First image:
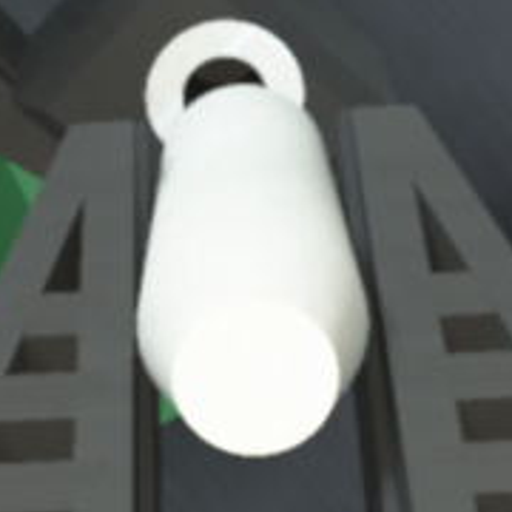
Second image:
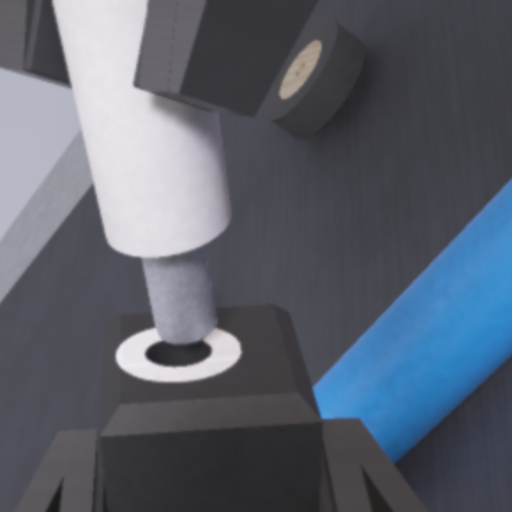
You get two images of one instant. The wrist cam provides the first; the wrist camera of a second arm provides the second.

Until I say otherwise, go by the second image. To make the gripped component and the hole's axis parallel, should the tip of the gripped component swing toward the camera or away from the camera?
Toward
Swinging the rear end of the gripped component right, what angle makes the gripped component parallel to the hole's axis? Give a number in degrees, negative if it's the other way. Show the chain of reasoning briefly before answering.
Tip at (188, 333)
20 mm back along its center line: (149, 117)
If it were straight, that would be at (177, 101)
The difference has a component of 29.1 px left
At about 12.79 px/mm, that's 29.1 / 12.79 = 2.3 mm
Its rear end leans asin(2.3 / 20) = 7° that way, so its tip points right
Answer: 7
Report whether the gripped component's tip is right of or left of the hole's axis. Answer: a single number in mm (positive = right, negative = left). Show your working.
Tip at (188, 333), hole at (178, 352)
Gap along the axis ≈ 0.5 mm
Pushed straight in, it lands at (188, 338)
Its miss has a component of 10.6 px right
Scale that way ≈ 11.18 px/mm
Offset = 10.6 / 11.18 = 0.9 mm
Answer: 0.9
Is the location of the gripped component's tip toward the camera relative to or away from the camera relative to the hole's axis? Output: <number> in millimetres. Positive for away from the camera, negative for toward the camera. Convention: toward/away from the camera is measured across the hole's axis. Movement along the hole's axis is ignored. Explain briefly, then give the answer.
The second image: tip at (188, 333), hole at (178, 352)
The first image: tip at (242, 132), hole at (224, 96)
Let g be the gap along the axis, d the offset away from the second image's camera, and s the offset to the right in the second image
s ≈ 0.9 mm
In the second image it looks 1.6 mm out along the axis: 0.9 g + 0.44 d = 1.6
In the first image it looks 1.1 mm across the axis (right is positive): 0.67 d - 0.74 s = 1.1
Solving: g = 0.5 mm, d = 2.6 mm
Answer: 2.6
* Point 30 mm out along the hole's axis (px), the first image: (236, 289)
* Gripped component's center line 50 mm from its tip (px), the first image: (254, 363)
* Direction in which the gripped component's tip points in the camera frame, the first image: [0.06, -0.32, 0.95]
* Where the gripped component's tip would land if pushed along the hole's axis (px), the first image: (242, 130)
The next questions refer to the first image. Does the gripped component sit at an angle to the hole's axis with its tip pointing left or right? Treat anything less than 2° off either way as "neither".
neither
